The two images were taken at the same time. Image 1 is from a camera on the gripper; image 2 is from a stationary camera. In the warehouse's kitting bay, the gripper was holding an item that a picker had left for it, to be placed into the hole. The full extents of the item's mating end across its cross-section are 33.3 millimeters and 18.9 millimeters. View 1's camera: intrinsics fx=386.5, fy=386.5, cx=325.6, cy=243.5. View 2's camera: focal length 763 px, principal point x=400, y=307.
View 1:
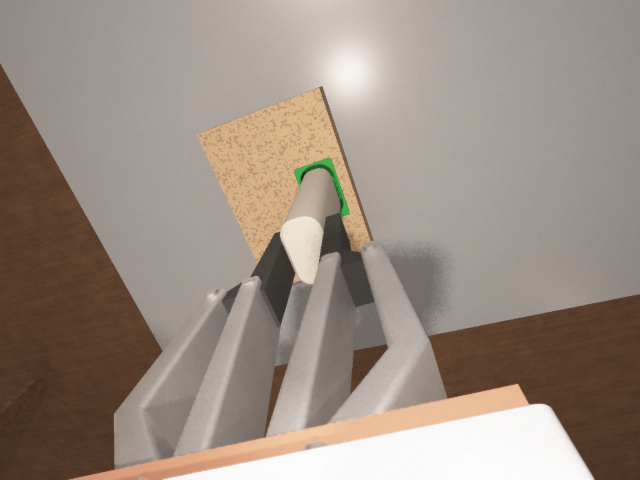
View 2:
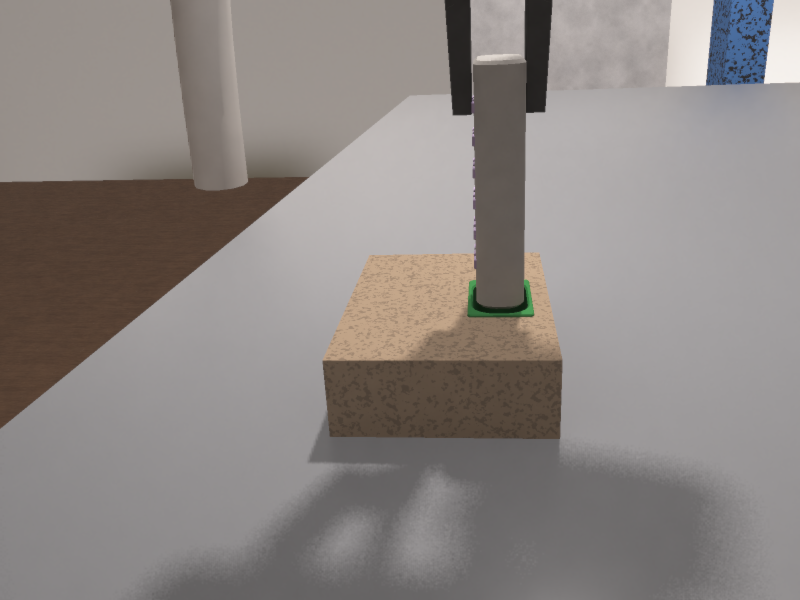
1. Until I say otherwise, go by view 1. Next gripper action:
It's lined up and straight, so guide it straight in.
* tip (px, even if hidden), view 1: x=322, y=192
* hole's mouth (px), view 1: x=322, y=192
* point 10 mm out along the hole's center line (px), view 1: x=321, y=197
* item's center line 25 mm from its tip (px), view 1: x=319, y=204
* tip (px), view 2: x=499, y=294
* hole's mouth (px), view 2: x=499, y=296
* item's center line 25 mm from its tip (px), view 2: x=499, y=236
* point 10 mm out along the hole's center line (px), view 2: x=499, y=273
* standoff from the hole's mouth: 1 mm
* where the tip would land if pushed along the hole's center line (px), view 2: x=499, y=296
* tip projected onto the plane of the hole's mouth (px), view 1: x=322, y=192
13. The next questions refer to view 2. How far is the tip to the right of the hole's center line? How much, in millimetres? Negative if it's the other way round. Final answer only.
0
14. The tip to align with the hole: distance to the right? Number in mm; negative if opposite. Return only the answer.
0
